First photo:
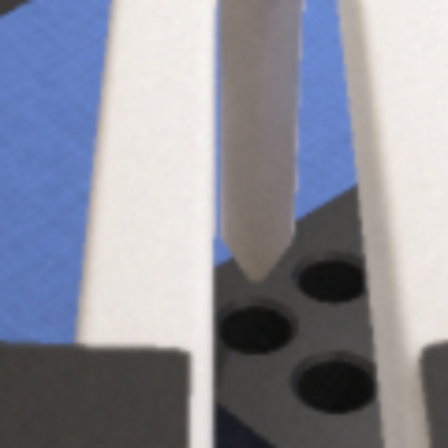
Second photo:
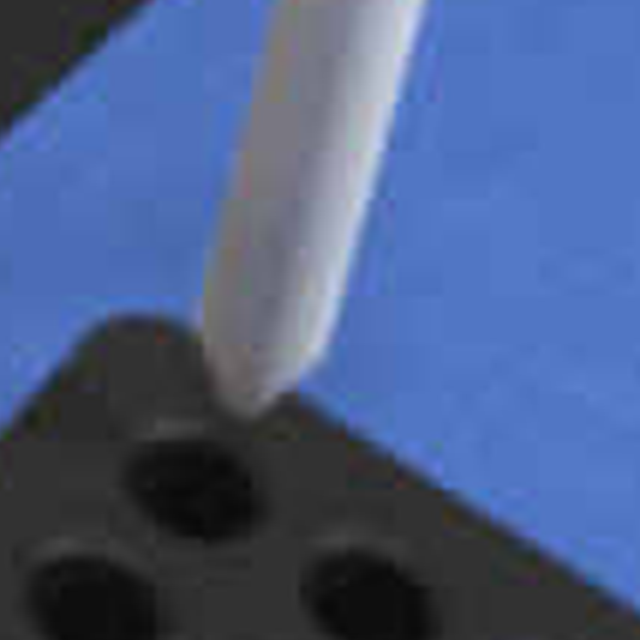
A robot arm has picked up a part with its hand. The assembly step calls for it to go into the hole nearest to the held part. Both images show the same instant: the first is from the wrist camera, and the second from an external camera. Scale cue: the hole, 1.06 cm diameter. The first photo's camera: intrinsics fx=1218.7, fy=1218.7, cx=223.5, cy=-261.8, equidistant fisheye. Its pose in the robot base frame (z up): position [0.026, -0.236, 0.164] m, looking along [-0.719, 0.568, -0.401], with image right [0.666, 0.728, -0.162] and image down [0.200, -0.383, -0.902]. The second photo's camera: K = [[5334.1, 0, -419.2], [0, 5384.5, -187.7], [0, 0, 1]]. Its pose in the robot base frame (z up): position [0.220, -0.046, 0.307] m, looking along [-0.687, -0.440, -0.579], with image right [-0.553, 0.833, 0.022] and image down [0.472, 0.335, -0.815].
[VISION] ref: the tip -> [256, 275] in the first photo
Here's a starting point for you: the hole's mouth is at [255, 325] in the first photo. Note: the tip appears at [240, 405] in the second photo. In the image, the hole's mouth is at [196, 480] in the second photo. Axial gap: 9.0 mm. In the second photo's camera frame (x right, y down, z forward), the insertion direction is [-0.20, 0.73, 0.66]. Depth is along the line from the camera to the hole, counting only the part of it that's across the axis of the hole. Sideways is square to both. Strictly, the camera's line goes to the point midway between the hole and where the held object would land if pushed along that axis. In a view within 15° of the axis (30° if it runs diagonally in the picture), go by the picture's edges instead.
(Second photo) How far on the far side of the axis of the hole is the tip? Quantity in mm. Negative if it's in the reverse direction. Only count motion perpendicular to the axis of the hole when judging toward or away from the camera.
+0.6
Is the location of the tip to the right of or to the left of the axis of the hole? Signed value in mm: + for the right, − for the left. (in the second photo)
+0.9
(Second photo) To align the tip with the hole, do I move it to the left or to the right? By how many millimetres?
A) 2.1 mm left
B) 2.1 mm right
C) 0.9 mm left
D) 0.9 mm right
C
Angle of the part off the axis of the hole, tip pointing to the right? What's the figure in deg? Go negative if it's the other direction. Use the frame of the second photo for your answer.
+5
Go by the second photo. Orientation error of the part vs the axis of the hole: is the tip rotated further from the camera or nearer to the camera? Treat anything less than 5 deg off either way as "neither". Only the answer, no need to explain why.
neither
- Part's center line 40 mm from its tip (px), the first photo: [260, 55]
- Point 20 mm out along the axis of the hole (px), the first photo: [256, 220]
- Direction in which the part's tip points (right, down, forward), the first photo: [0.00, 0.92, 0.38]
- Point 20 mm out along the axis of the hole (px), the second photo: [268, 310]
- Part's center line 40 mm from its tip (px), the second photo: [336, 47]
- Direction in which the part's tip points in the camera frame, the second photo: [-0.09, 0.72, 0.69]
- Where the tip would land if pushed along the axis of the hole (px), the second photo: [208, 480]
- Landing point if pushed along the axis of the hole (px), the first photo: [255, 320]
